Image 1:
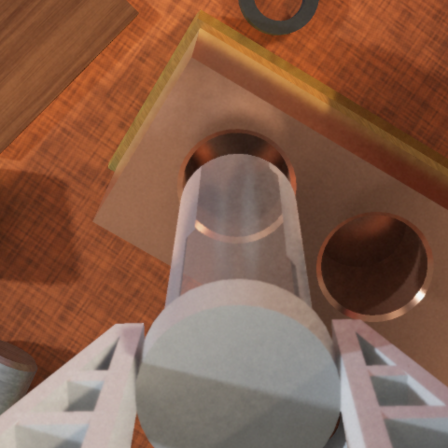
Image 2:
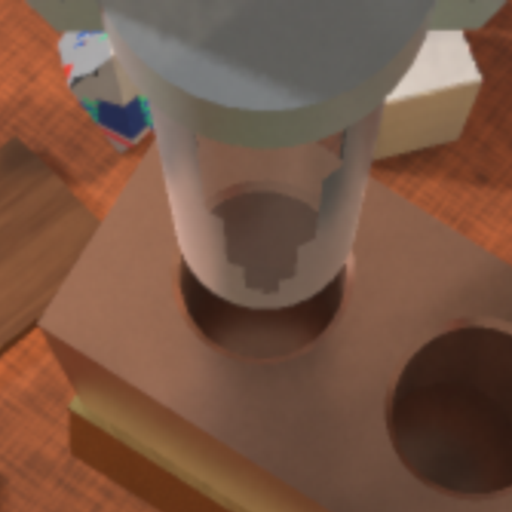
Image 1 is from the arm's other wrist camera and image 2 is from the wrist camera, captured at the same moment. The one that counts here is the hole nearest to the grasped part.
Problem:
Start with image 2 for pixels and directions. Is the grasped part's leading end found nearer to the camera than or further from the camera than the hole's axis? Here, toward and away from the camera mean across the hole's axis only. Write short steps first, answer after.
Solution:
Image 2: tip at (265, 217), hole at (262, 272)
Image 1: tip at (238, 207), hole at (236, 186)
Let g be the gap along the axis, d the offset away from image 2's camera, and s the offset to the right in image 2
s ≈ 0.6 mm
In image 2 it looks 7.9 mm out along the axis: 0.33 g + 0.94 d = 7.9
In image 1 it looks 4.9 mm out along the axis: 0.29 g - 0.96 d - 0.04 s = 4.9
Solving: g = 20.7 mm, d = 1.1 mm
Answer: Further

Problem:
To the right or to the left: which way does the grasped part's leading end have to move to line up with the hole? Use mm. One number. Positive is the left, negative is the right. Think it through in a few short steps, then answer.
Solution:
Tip at (265, 217), hole at (262, 272)
Gap along the axis ≈ 21.0 mm
Pushed straight in, it lands at (265, 265)
Its miss has a component of 3.3 px to the right
Scale that way ≈ 5.9 px/mm
Offset = 3.3 / 5.9 = 0.6 mm
Answer: +0.6

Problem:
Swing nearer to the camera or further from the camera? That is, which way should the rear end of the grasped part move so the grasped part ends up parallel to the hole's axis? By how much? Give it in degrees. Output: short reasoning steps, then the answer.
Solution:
If it were straight, the grasped part would be seen about 21° from end-on
It's seen about 17° from end-on
Its rear end leans 21 - 17 = 4° nearer to the camera, so its tip points further from the camera
Answer: 4° further
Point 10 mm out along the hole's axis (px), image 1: (236, 198)
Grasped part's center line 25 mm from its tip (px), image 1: (238, 249)
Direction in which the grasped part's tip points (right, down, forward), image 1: [0.01, -0.29, 0.96]
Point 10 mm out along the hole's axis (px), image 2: (262, 250)
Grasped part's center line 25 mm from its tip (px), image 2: (266, 158)
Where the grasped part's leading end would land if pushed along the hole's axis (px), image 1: (238, 182)
